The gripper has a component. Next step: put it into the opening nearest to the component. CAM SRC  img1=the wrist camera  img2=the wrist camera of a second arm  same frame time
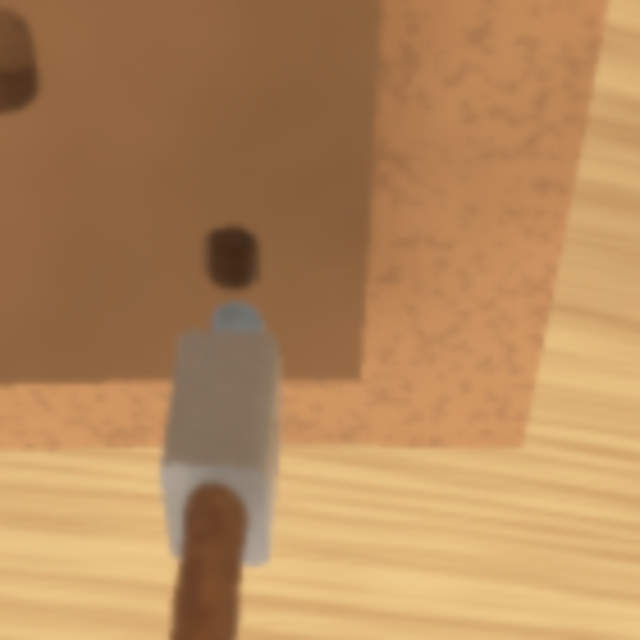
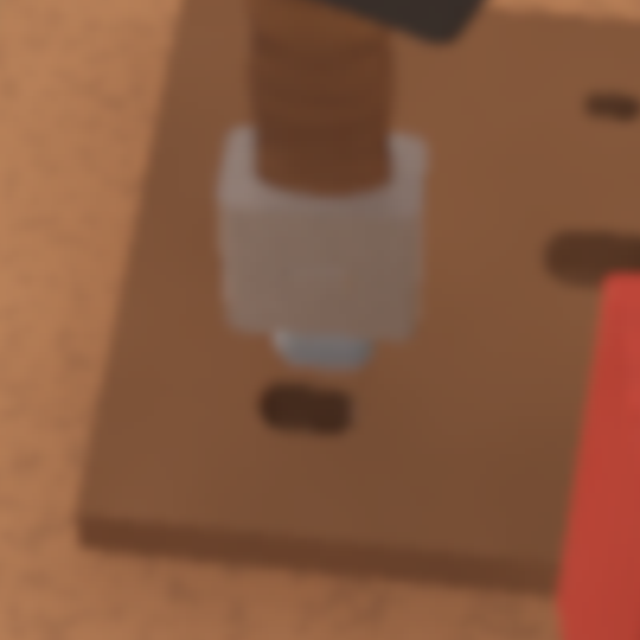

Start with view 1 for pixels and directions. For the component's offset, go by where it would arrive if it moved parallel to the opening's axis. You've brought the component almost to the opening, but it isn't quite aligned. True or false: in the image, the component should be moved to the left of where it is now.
True
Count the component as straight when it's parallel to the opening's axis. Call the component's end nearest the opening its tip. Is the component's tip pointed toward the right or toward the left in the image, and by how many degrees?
Toward the right, 4.0°
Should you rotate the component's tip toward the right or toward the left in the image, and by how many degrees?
Toward the left, 4.0°
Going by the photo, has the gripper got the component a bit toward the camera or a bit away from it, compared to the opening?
A bit toward the camera, 1 mm.
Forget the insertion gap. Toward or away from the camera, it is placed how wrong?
Too much toward the camera
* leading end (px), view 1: (238, 329)
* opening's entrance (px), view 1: (232, 259)
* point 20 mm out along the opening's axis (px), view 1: (225, 468)
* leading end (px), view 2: (325, 347)
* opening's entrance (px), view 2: (308, 407)
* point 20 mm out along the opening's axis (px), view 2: (311, 224)
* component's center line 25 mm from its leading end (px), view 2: (321, 65)
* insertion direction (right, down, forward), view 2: [0.01, 0.62, 0.78]
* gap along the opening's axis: 8 mm
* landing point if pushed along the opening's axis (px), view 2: (324, 417)
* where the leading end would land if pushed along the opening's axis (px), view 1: (240, 249)
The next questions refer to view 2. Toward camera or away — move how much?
1 mm away from the camera.
